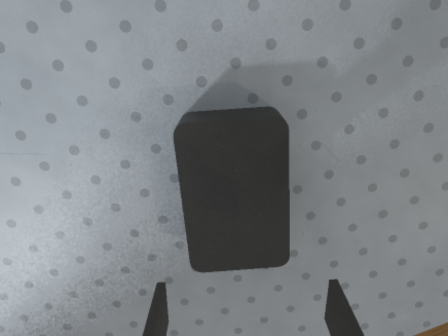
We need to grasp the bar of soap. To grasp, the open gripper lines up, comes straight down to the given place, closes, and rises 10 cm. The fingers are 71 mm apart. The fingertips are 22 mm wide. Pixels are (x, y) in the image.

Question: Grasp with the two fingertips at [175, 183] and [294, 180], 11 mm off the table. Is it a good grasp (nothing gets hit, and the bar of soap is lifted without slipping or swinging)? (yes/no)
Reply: yes
